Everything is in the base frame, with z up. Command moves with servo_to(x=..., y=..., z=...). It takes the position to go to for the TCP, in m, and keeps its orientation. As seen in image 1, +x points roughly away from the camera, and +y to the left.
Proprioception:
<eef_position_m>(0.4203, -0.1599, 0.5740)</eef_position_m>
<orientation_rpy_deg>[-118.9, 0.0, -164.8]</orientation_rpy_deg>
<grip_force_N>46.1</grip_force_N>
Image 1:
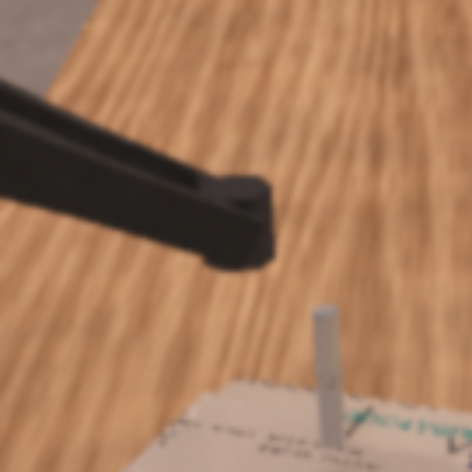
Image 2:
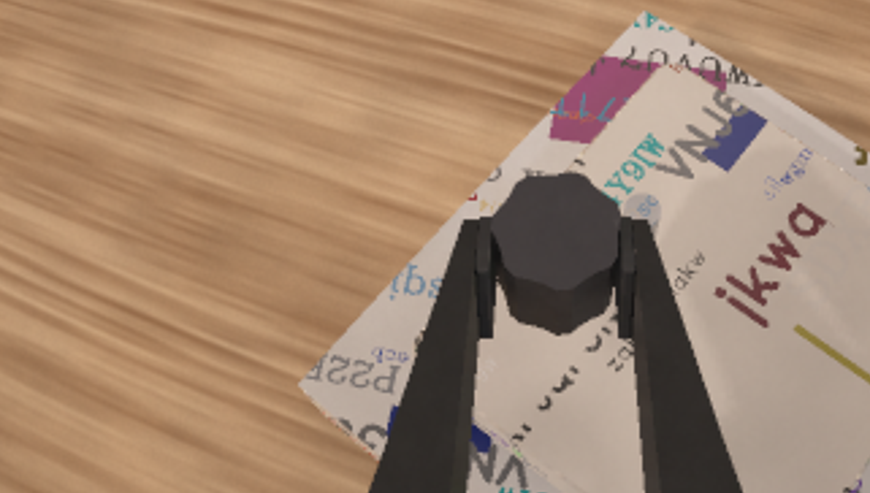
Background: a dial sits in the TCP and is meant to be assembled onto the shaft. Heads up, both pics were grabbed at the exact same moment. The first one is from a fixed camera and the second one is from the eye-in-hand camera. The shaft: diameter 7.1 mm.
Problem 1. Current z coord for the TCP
0.5740 m
